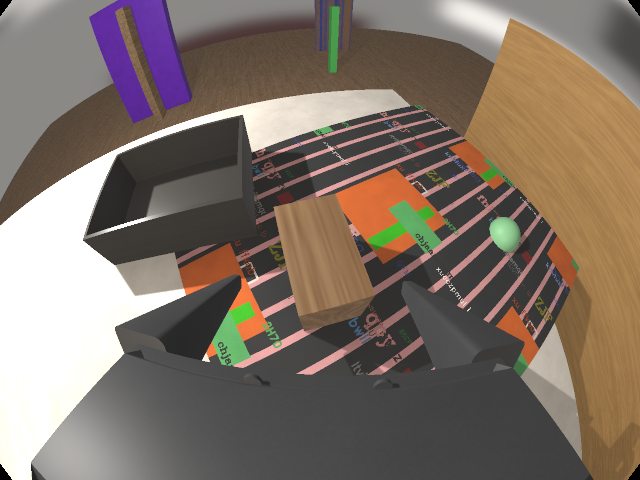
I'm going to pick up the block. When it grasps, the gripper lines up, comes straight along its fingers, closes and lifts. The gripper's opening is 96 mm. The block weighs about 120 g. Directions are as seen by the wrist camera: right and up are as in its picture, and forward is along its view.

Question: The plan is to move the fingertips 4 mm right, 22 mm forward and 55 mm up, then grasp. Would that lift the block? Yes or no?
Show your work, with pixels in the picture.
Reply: Open fingertips: [257, 196] and [397, 201]
Their height above the table: 64 mm
Way in: clear.
Between the pads: nothing. They close 9 mm short of it.
Answer: No

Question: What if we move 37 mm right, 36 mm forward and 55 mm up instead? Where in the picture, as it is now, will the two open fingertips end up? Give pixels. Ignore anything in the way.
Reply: [306, 198] and [431, 205]

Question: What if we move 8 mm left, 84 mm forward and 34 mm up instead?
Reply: [261, 229] and [364, 233]

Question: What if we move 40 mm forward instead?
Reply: [257, 272] and [384, 277]

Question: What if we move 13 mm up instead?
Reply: [240, 260] and [402, 265]

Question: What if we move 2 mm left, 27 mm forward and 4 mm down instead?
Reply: [251, 279] and [387, 284]

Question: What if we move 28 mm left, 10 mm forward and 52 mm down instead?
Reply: [214, 348] and [352, 360]

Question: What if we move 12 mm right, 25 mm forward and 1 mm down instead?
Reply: [269, 277] and [406, 281]

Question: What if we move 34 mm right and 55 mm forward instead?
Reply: [303, 270] and [417, 273]
